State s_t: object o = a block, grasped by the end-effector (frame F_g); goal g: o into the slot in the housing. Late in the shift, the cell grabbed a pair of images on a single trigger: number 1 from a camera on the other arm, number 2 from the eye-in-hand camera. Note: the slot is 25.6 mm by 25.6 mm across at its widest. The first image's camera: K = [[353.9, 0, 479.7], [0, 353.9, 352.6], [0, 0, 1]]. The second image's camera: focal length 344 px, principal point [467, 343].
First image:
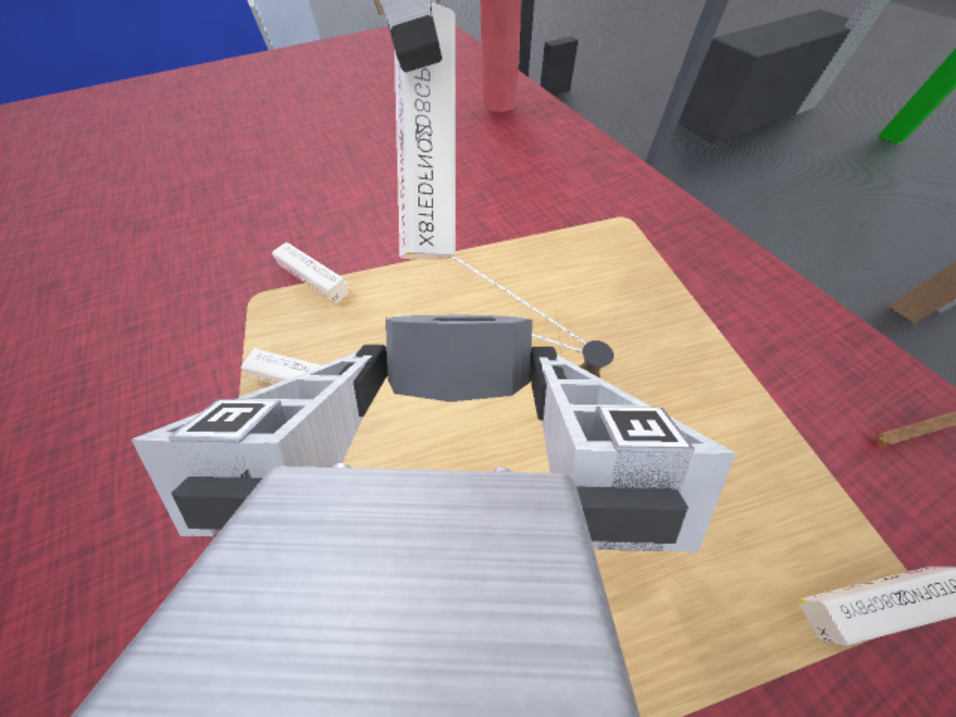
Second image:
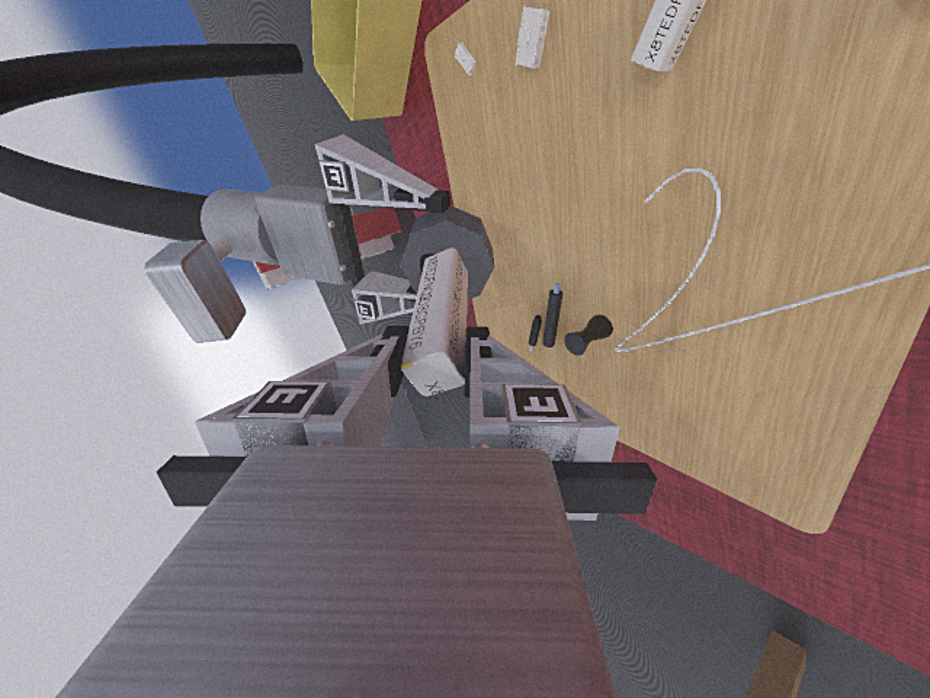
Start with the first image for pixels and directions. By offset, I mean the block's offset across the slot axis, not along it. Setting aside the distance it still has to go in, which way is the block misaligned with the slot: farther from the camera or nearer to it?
Farther
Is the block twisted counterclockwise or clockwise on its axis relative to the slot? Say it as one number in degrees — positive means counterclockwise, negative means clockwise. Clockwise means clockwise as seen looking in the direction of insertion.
24.6
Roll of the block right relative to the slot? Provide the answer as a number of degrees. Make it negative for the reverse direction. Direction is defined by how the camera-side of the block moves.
24.6
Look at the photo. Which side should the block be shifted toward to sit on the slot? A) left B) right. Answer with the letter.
B
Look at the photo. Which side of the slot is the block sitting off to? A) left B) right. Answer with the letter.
A
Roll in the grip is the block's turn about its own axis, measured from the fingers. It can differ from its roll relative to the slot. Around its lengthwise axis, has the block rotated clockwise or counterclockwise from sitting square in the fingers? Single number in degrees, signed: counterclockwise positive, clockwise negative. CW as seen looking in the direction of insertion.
24.6
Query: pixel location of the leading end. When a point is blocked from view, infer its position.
[427, 257]
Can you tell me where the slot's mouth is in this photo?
[464, 319]
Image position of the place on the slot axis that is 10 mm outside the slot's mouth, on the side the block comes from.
[464, 294]
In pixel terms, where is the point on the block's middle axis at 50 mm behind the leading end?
[425, 128]
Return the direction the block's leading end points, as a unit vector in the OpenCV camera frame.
[-0.01, 0.99, 0.16]
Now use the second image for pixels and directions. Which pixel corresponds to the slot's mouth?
[439, 271]
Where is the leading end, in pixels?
[446, 267]
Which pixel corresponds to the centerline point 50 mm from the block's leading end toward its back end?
[440, 318]
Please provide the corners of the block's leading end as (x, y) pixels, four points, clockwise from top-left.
[424, 259], [454, 246], [468, 274], [439, 286]
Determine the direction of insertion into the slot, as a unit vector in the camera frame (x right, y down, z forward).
[0.02, -0.65, 0.76]
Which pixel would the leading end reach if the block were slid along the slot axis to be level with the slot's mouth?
[449, 248]
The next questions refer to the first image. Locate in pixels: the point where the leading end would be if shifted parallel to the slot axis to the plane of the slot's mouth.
[428, 317]
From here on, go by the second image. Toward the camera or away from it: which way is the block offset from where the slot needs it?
Toward
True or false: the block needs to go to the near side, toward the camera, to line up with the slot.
False
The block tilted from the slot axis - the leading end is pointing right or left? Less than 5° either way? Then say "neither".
neither
